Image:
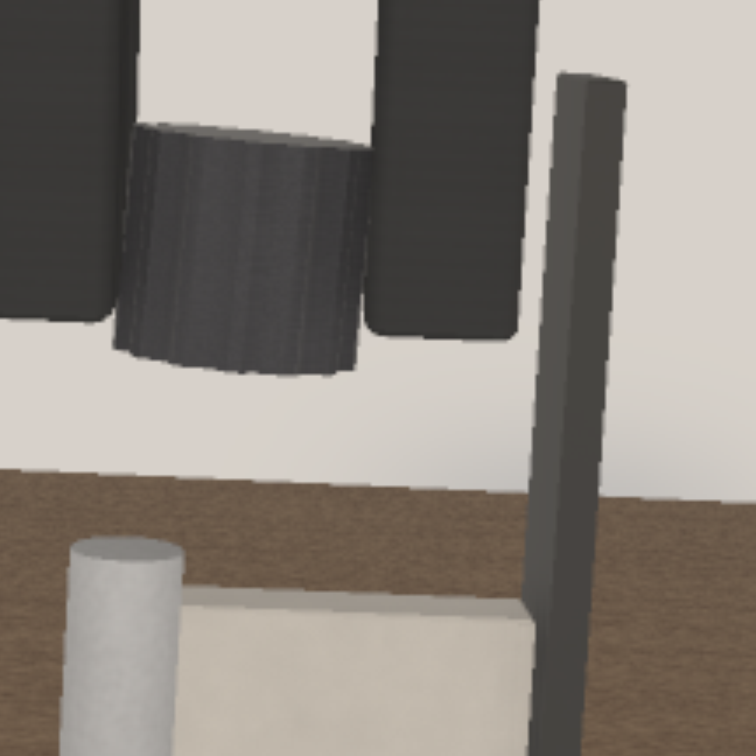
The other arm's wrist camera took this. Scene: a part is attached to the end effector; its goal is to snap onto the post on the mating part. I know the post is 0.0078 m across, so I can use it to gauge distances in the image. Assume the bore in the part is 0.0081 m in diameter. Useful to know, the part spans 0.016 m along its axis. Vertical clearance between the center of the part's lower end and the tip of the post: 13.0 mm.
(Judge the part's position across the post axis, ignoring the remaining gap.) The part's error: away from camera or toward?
Away from the camera.

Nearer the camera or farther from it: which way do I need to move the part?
Nearer the camera.

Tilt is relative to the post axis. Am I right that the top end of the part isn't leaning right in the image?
No

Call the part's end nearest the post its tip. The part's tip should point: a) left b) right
b

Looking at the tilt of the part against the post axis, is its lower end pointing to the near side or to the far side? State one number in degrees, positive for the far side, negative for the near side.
0

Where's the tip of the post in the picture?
[127, 548]

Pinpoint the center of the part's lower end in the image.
[234, 355]

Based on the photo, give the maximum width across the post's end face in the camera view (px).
114 px

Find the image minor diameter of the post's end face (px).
25 px

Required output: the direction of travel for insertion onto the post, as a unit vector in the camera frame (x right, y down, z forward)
[-0.06, 1.00, 0.07]

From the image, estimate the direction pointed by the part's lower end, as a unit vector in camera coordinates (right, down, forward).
[-0.10, 0.99, 0.07]

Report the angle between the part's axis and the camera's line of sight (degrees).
82 degrees

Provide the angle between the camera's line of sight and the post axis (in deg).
78 degrees

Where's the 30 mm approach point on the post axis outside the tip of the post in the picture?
[151, 110]

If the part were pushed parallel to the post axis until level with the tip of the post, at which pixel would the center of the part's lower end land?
[223, 537]
